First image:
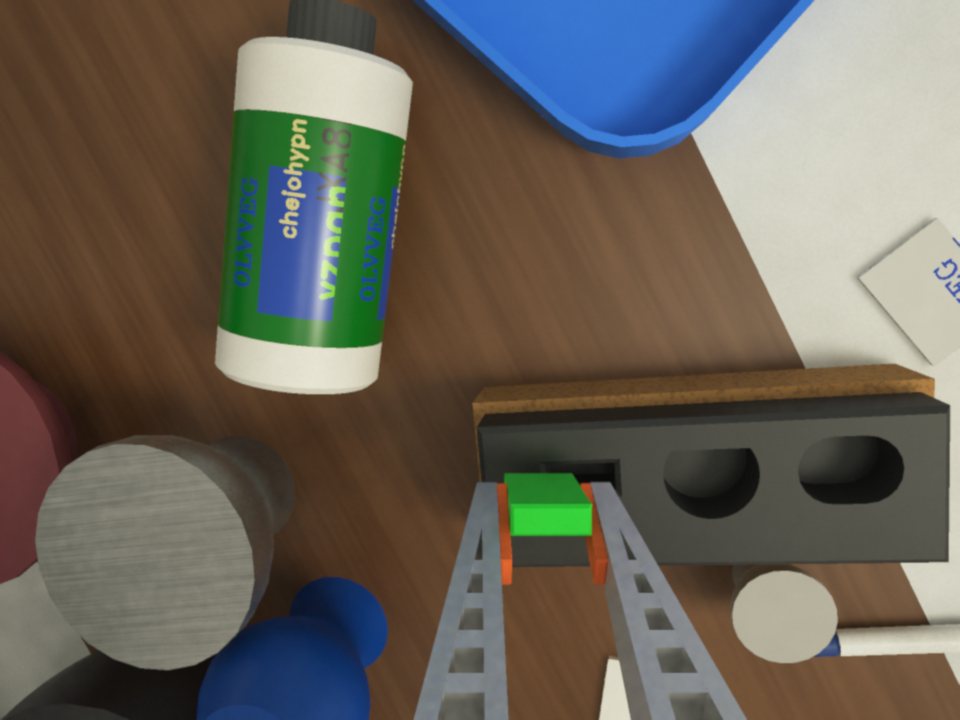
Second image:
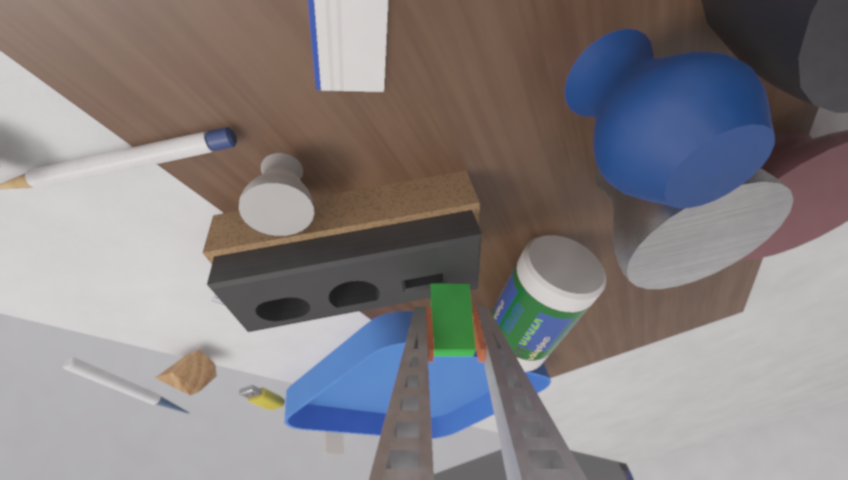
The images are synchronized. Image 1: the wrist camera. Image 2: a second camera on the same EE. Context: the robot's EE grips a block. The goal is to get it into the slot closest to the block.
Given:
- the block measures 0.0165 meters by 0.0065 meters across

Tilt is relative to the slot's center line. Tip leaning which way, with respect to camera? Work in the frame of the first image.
Away from the camera.

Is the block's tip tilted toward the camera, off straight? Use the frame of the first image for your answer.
No.

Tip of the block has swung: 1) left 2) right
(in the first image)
1

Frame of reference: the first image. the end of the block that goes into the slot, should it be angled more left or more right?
right

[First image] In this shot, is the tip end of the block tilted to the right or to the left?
It's tilted to the left.

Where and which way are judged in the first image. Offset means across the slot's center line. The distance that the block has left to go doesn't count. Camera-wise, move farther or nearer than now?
Nearer

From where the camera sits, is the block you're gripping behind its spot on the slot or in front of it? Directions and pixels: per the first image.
Behind

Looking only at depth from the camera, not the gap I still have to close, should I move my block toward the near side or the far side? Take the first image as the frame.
Toward the near side.

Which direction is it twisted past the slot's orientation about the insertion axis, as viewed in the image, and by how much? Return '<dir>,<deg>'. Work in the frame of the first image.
clockwise,5

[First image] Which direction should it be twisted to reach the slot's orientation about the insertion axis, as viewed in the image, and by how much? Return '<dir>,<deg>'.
counterclockwise,5

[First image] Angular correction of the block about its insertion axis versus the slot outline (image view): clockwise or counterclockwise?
counterclockwise

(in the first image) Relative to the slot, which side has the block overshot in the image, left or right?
Left

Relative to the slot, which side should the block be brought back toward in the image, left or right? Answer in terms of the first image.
Right
